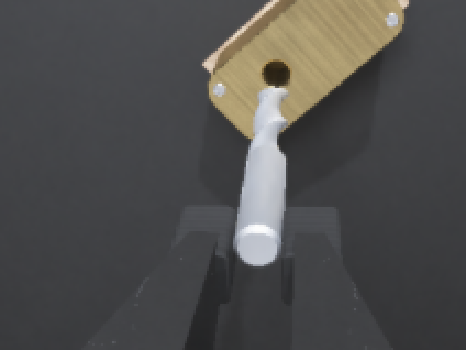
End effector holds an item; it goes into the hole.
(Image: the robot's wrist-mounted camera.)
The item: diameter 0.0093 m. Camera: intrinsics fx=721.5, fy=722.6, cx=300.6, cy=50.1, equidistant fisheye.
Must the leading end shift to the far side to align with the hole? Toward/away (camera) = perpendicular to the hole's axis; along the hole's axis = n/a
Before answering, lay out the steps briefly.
Leading end at (273, 94), hole at (276, 74)
Gap along the axis ≈ 25.6 mm
Pushed straight in, it lands at (276, 68)
Its miss has a component of 5.9 px to the near side
Scale that way ≈ 2.88 px/mm
Offset = 5.9 / 2.88 = 2.0 mm
Answer: yes
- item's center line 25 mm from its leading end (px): (270, 126)
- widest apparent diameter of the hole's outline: 29 px
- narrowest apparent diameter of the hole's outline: 27 px
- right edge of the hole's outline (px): (290, 76)
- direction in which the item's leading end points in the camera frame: [0.00, -0.27, 0.96]
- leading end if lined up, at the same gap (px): (273, 101)
